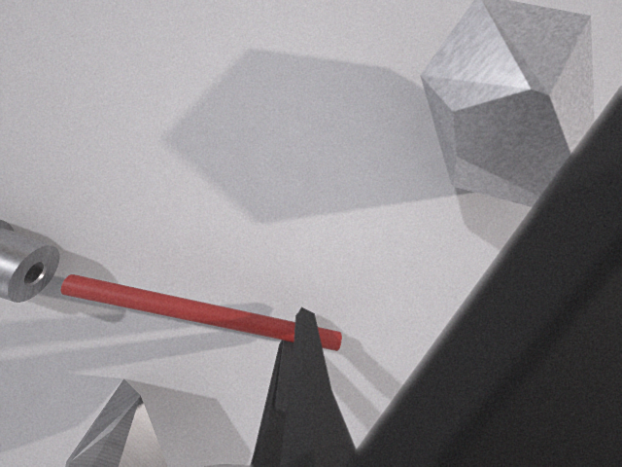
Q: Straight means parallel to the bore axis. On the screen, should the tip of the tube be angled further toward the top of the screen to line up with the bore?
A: Yes
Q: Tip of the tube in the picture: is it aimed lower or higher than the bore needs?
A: lower
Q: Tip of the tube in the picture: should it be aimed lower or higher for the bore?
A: higher
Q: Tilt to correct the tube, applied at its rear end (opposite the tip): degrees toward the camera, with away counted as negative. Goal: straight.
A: -3°
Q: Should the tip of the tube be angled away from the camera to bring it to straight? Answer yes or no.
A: no
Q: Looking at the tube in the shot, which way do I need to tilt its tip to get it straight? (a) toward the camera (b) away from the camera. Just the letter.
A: a
